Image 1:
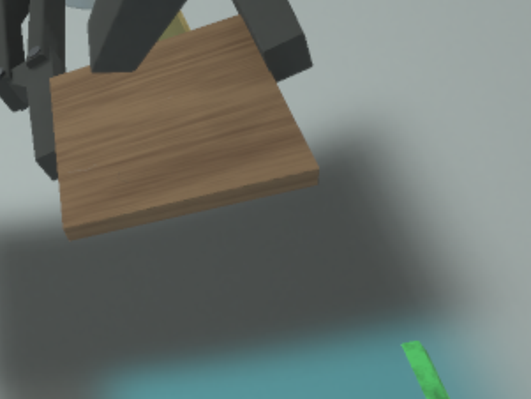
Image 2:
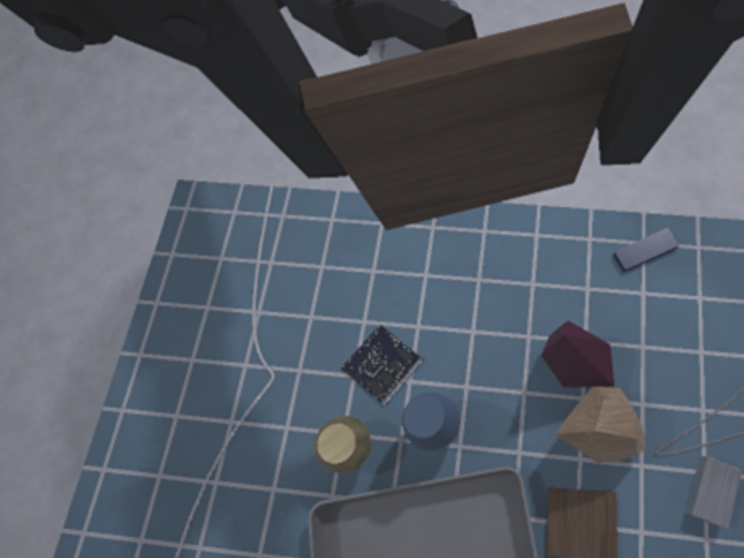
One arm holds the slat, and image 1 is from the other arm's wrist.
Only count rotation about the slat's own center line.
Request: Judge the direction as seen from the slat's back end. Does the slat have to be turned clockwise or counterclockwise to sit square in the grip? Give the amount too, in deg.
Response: 12° clockwise
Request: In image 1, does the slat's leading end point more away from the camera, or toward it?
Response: toward
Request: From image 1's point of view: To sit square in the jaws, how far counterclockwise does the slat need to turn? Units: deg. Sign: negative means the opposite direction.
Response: 12
